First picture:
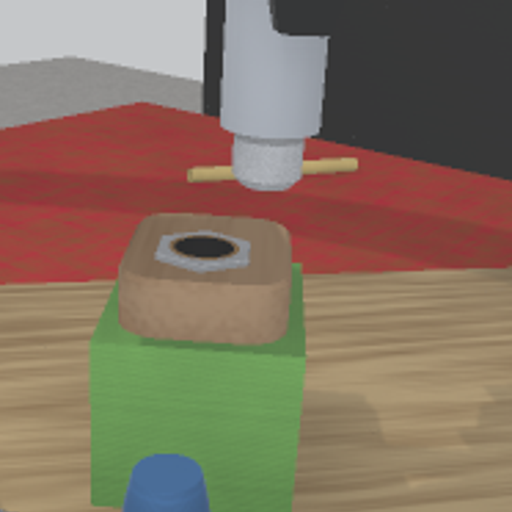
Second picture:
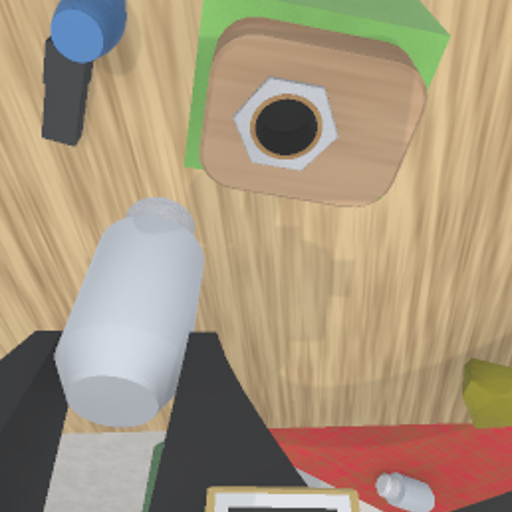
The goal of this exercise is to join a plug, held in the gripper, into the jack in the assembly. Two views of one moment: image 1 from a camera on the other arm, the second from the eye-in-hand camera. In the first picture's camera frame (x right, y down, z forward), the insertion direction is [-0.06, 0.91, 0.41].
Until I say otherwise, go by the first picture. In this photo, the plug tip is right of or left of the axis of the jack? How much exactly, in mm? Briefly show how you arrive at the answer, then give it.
Tip at [265, 184], jack at [204, 247]
Gap along the axis ≈ 27.7 mm
Pushed straight in, it lands at [258, 289]
Its miss has a component of 56.3 px right
Scale that way ≈ 3.7 px/mm
Offset = 56.3 / 3.7 = 15.2 mm
Answer: right, 15.2 mm

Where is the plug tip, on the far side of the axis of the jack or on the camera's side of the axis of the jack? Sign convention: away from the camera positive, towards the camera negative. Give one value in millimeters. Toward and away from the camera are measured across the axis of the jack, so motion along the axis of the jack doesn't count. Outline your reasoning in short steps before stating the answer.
The first picture: tip at [265, 184], jack at [204, 247]
The second picture: tip at [161, 218], jack at [286, 128]
Let g be the gap along the axis, d the offset away from the first picture's camera, and s the offset to the right in the first picture
s ≈ 15.2 mm
In the first picture it looks 15.9 mm out along the axis: 0.94 g + 0.34 d - 0.01 s = 15.9
In the second picture it looks -32.1 mm across the axis (right is positive): 0.97 d - 0.25 s = -32.1
Solving: g = 27.6 mm, d = -29.2 mm
Answer: -29.2

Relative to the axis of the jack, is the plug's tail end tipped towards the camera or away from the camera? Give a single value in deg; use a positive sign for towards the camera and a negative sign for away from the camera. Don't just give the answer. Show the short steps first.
If it were straight, the plug would be seen about 74° from end-on
It's seen about 74° from end-on
Its tail end leans 74 - 74 = 0°
Answer: 0

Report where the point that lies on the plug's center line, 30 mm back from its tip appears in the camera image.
[274, 57]

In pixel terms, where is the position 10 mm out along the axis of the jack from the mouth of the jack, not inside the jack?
[205, 213]

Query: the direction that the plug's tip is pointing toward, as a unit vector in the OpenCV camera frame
[-0.06, 0.91, 0.41]

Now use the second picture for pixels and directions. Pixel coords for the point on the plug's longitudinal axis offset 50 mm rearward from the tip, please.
[113, 401]

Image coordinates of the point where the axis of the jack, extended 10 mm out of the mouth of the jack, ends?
[287, 146]

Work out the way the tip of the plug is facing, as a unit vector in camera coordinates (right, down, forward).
[0.02, -0.62, 0.79]

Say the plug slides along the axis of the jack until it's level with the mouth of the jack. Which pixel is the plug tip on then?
[177, 160]

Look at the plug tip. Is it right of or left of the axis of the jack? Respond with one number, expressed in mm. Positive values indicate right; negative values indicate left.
-29.7

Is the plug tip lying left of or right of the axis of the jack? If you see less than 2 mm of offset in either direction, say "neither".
left

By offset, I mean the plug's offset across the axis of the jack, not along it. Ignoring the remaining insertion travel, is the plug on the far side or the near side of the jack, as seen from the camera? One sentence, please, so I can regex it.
It is on the far side.

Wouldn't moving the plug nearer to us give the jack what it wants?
Yes
